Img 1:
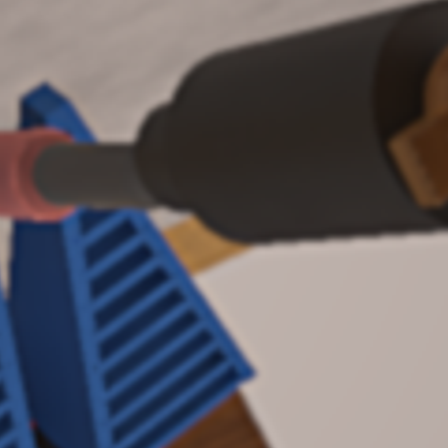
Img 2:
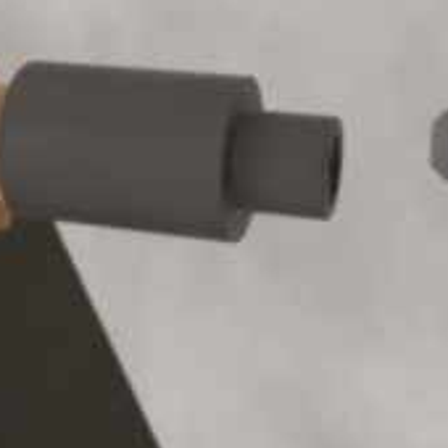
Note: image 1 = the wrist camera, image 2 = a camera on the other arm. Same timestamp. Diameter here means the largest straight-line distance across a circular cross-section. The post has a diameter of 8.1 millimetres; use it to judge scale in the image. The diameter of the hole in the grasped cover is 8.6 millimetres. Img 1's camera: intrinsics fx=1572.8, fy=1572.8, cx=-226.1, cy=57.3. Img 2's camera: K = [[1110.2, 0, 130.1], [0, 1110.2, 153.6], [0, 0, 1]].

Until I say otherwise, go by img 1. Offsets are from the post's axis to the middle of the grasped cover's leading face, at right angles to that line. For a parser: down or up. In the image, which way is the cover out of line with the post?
up
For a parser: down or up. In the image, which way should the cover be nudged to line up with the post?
down
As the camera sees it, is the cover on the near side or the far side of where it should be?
the near side
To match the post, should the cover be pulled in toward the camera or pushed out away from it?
Pushed out
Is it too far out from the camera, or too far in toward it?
Too far in toward the camera, 5.2 mm.
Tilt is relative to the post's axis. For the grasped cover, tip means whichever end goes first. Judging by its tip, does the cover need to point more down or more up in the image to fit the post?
up
